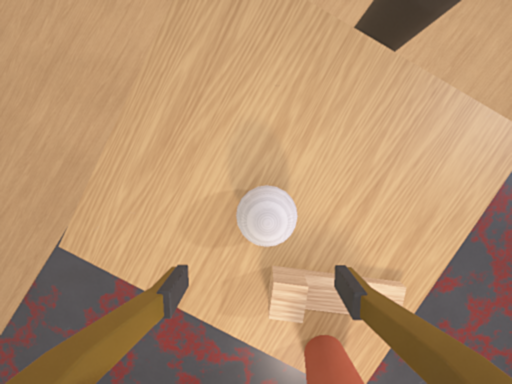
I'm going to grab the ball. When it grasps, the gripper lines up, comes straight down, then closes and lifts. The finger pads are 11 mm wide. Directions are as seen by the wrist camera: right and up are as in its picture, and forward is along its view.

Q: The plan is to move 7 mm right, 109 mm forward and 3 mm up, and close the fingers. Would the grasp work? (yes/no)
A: no
